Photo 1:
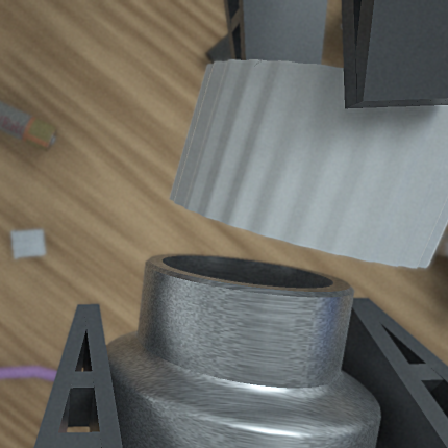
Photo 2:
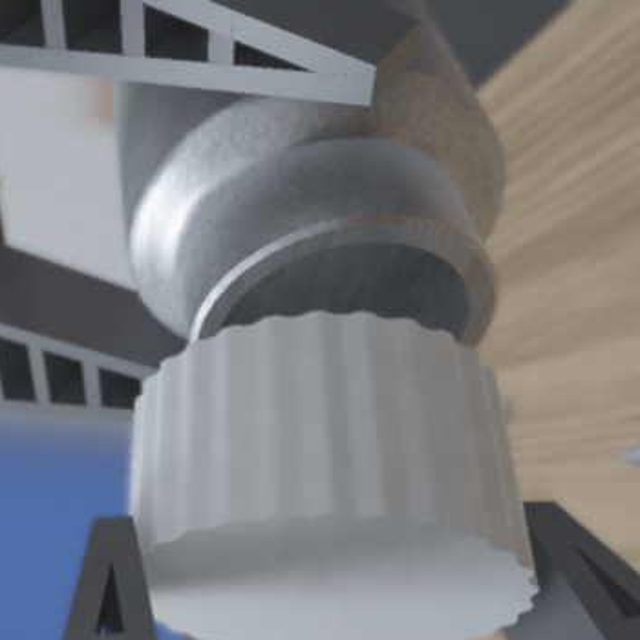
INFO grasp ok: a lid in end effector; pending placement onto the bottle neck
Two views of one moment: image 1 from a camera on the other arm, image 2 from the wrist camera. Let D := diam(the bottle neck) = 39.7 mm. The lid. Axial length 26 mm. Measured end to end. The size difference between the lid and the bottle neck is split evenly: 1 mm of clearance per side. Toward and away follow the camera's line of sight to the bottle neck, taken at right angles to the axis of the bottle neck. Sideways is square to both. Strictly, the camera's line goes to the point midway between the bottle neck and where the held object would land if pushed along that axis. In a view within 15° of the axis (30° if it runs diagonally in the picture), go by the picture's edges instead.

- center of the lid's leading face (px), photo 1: (286, 225)
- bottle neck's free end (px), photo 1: (242, 269)
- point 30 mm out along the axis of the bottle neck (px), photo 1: (263, 121)
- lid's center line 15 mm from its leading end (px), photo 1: (314, 148)
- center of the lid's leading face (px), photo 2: (305, 418)
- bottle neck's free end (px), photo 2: (338, 336)
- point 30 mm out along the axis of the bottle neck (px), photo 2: (394, 518)
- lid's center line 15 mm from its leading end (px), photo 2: (311, 517)
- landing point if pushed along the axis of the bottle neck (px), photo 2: (292, 364)
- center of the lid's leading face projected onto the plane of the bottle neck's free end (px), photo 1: (278, 276)
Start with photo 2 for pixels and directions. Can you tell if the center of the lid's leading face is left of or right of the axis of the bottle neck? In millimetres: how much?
7 mm left
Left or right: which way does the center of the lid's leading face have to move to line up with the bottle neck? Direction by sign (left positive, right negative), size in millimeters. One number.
-7
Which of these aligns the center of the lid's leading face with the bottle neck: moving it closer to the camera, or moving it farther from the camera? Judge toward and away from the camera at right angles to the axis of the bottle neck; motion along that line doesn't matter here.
closer
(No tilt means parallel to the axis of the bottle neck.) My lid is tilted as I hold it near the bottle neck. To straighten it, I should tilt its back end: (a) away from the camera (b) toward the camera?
b
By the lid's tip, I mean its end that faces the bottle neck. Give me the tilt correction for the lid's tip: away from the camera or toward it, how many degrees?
Away from the camera, 5°
